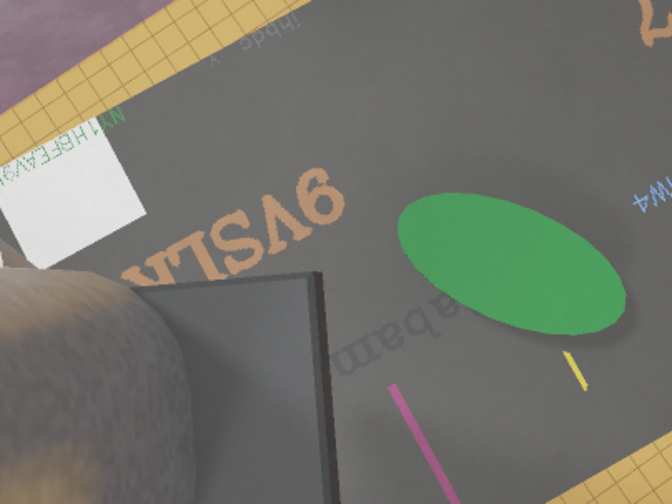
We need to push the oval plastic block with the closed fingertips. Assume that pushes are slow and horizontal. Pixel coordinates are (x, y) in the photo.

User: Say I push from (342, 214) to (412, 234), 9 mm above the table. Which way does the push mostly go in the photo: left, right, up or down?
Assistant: right

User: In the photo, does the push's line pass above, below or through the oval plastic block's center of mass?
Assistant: Through it

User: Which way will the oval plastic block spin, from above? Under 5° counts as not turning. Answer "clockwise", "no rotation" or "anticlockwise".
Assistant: no rotation
